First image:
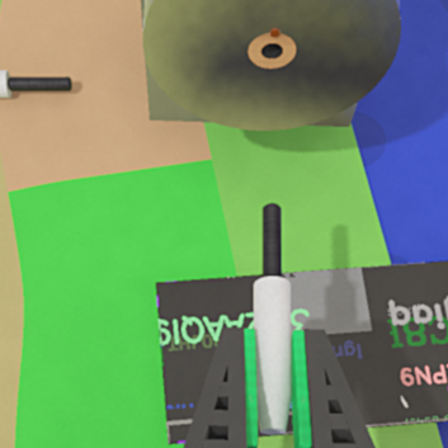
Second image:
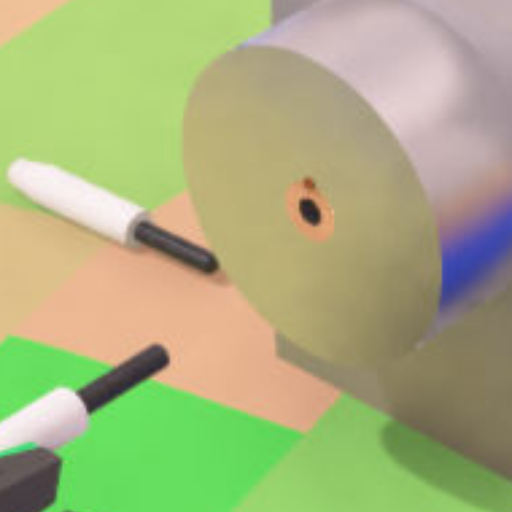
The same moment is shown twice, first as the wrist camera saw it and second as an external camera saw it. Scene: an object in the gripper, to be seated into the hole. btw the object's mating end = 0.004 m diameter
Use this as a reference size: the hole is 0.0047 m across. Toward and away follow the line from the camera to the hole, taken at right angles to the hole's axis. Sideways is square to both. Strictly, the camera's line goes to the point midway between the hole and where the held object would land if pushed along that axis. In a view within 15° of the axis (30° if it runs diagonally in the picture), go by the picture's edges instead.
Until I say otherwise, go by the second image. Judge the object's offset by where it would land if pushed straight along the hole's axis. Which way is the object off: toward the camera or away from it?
Away from the camera, 5.3 mm.

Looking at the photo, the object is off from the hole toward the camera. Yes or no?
No
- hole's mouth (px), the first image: [272, 51]
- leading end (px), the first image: [271, 206]
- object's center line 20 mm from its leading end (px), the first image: [272, 294]
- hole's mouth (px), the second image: [310, 211]
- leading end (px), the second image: [162, 353]
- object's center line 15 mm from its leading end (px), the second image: [86, 401]
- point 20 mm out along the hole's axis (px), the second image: [216, 268]
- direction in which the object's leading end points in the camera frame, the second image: [0.62, -0.35, 0.71]
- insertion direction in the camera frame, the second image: [0.62, -0.36, 0.70]
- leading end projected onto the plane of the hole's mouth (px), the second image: [314, 258]
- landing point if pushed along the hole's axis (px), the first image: [271, 78]
